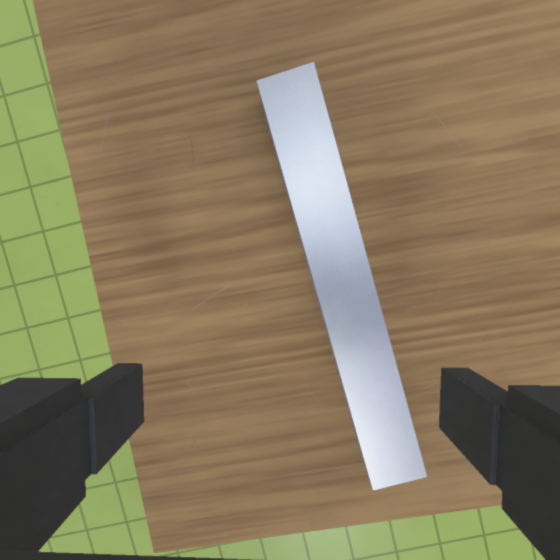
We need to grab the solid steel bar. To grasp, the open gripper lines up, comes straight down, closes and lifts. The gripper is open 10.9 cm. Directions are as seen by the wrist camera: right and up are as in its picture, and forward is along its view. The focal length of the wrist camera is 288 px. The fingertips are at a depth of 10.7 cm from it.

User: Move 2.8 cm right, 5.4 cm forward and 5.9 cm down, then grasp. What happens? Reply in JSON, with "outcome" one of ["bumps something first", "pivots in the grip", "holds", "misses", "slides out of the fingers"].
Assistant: {"outcome": "pivots in the grip"}

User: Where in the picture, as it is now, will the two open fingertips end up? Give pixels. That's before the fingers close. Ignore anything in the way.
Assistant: [239, 458] and [436, 463]
